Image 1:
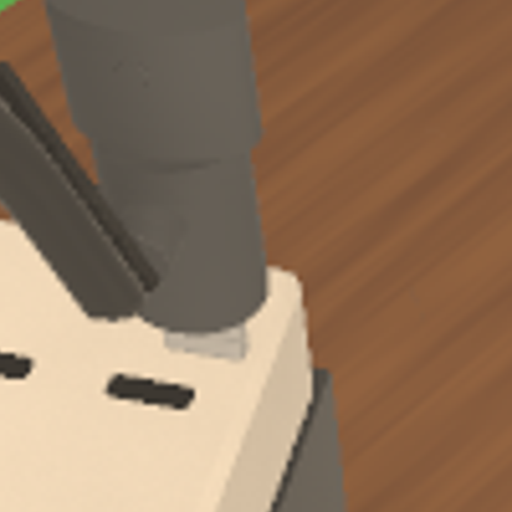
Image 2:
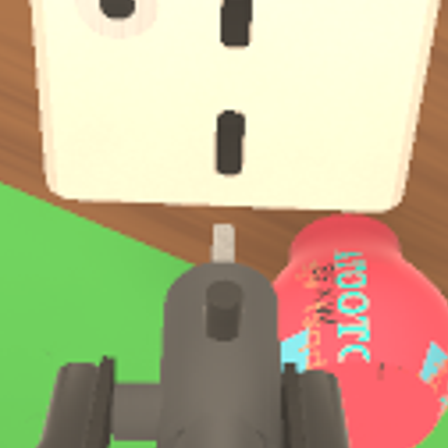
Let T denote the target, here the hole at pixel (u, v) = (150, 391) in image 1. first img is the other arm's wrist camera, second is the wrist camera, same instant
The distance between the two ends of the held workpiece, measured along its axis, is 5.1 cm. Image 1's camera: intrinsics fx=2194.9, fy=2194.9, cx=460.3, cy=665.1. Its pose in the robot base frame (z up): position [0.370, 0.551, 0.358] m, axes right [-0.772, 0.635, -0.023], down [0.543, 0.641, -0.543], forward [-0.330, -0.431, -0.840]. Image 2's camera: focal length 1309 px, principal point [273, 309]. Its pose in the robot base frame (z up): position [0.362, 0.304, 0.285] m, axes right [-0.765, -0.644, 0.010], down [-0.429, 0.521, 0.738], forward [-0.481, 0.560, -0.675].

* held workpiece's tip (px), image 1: [207, 347]

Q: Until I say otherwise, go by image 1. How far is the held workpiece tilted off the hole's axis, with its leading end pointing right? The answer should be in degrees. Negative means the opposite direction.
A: 0
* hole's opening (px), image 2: [229, 143]
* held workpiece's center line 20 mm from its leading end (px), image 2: [220, 368]
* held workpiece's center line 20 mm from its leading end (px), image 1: [184, 224]
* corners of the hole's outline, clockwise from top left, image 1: [112, 372], [197, 388], [188, 411], [102, 395]
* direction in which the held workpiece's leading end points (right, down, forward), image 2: [-0.01, -0.73, 0.68]
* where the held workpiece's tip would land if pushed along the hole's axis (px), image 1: [218, 407]
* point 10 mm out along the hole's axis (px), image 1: [137, 336]
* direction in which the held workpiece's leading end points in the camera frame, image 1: [0.03, 0.55, 0.84]

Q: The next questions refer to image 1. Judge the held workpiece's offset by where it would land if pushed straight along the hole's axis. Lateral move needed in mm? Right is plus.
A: -8 mm
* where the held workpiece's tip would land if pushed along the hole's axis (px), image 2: [224, 193]

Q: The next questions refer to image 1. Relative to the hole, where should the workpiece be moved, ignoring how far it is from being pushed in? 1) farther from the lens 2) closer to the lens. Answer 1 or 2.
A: 1
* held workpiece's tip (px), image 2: [222, 250]
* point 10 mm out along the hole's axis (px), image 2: [228, 196]
